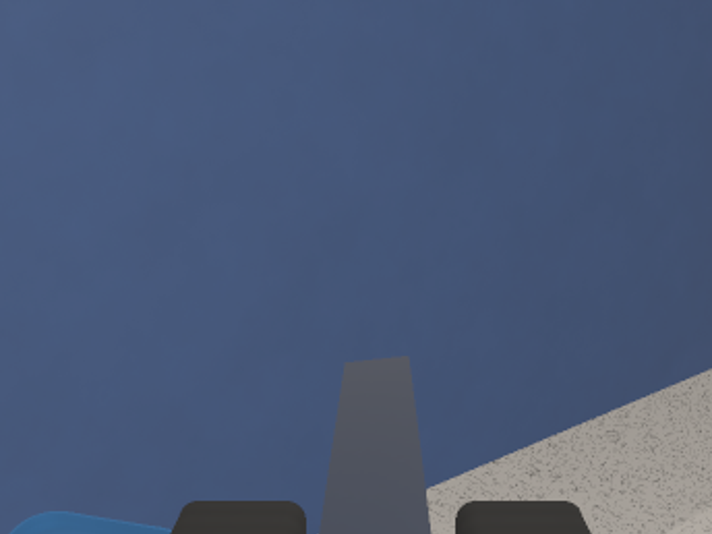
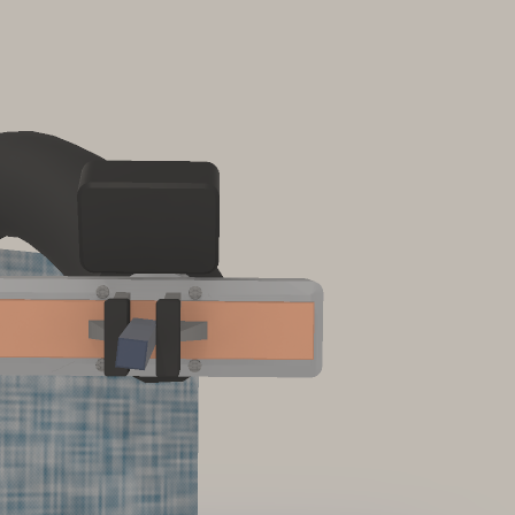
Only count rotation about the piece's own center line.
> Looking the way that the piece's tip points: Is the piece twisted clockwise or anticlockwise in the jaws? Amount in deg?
6 deg anticlockwise
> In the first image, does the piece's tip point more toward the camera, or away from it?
away
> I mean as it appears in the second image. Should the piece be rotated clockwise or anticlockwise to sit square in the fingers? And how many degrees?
6 deg anticlockwise
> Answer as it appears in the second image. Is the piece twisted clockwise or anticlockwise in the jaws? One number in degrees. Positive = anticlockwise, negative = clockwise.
-6
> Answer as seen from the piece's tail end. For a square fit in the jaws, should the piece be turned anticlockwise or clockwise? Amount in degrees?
6 deg clockwise
